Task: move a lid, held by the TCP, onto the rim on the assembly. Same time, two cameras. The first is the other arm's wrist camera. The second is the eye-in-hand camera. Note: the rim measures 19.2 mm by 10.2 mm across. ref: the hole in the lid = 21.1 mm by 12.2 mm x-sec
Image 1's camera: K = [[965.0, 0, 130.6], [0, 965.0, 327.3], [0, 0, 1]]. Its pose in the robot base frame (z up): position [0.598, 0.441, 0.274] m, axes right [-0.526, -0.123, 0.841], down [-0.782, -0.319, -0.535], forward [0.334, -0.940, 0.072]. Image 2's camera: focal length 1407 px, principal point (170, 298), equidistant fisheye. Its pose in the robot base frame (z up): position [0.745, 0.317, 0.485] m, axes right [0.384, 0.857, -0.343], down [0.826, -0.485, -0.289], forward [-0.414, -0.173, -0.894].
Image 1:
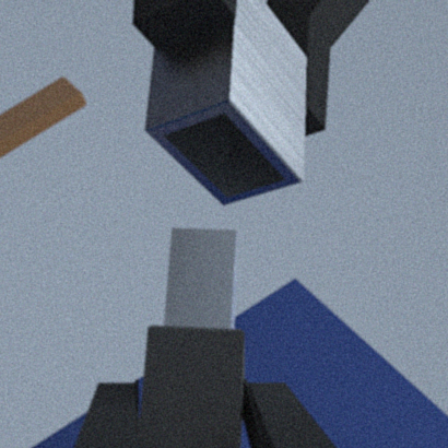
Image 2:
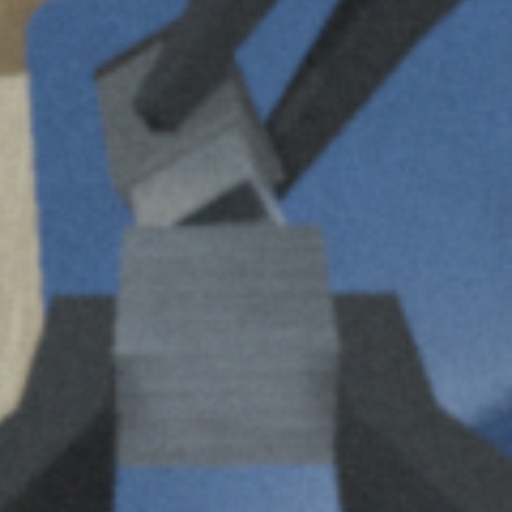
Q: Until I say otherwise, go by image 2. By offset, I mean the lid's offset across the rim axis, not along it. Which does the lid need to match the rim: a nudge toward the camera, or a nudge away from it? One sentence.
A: It needs a nudge away from the camera.
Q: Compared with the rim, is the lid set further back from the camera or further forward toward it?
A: Further forward
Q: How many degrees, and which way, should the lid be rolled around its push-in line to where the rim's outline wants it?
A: 30° counterclockwise.
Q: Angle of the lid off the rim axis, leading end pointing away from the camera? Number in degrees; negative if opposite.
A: -2
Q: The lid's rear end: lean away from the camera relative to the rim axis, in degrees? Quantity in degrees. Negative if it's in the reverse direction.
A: 2
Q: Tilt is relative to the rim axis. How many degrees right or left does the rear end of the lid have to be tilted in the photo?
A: 7° right.
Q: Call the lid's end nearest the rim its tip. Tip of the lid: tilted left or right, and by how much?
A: Right by 7°
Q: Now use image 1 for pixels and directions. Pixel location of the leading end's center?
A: (226, 158)
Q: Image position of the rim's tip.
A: (206, 252)
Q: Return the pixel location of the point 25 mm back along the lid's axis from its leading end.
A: (233, 47)
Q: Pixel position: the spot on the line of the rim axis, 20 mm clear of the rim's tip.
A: (213, 146)
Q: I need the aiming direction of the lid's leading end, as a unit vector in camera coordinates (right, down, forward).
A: [-0.10, 0.90, -0.44]
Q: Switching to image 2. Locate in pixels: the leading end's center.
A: (222, 277)
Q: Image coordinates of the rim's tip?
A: (214, 231)
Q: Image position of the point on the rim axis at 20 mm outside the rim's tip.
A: (233, 298)
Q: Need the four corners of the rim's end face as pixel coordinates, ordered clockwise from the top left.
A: (139, 238), (253, 171), (287, 224), (175, 289)
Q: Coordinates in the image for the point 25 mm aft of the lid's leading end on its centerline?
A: (225, 391)
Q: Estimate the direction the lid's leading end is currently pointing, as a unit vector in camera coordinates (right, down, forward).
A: [0.01, -0.55, 0.83]
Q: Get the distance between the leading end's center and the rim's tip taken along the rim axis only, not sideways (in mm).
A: 17.8 mm
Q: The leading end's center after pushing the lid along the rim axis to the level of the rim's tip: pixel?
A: (205, 219)
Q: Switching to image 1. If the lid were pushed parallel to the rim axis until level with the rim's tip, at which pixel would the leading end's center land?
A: (220, 253)
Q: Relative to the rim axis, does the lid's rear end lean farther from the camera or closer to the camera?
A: farther
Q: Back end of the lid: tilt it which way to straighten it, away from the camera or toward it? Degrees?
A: Toward the camera, 8°
